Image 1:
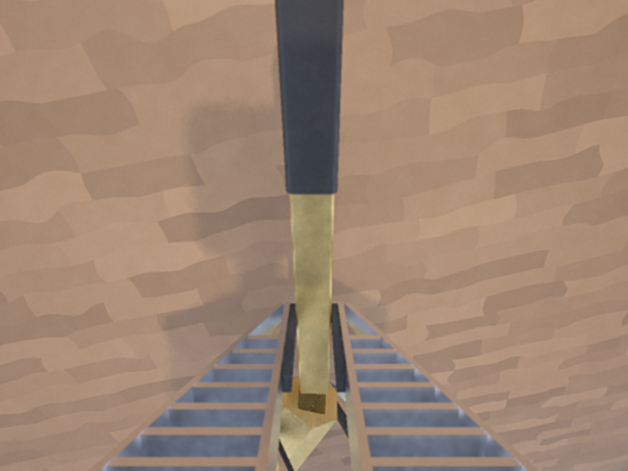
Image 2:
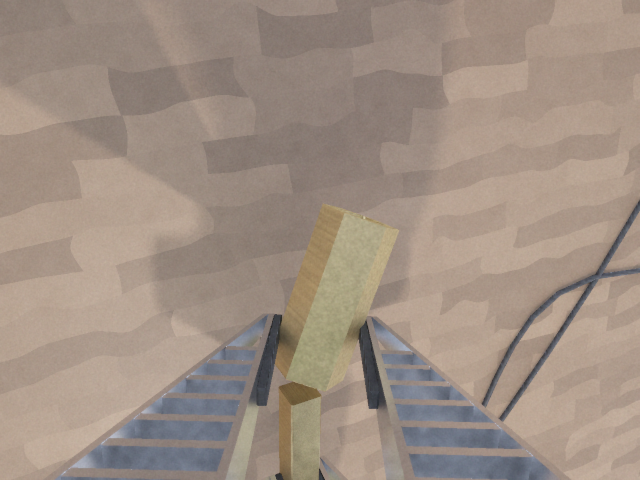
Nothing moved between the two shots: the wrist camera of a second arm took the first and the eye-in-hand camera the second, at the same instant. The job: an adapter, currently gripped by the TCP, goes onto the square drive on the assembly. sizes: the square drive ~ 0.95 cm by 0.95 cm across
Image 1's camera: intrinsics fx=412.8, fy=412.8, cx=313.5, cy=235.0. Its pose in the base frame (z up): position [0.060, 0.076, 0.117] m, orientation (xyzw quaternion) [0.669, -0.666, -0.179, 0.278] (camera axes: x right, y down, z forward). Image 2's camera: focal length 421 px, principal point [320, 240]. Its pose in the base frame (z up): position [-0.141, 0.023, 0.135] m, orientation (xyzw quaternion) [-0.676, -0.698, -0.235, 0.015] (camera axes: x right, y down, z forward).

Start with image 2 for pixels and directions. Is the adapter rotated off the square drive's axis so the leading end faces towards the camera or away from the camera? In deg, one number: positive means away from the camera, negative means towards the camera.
-9
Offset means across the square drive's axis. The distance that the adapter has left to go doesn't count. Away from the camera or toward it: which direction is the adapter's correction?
Away from the camera.
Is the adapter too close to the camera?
Yes.
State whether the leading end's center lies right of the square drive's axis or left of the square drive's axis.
right
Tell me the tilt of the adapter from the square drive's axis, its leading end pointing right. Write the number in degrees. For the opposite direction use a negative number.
-18
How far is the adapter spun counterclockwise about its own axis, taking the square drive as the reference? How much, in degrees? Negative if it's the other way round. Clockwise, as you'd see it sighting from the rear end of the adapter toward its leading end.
1
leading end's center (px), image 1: [312, 398]
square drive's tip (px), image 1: [314, 380]
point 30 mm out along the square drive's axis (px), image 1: [315, 423]
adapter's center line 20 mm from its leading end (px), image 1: [294, 425]
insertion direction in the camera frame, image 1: [-0.01, -0.77, -0.63]
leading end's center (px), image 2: [306, 369]
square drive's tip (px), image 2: [299, 391]
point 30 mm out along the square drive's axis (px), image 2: [300, 295]
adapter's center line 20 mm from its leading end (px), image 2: [329, 303]
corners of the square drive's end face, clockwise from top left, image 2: [277, 386], [307, 377], [322, 395], [291, 406]
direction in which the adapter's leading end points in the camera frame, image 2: [-0.33, 0.94, 0.13]
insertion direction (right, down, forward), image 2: [-0.02, 0.95, 0.30]
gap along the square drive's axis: 8.0 mm
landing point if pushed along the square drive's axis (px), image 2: [305, 394]
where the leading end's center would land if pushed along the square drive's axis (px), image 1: [311, 385]
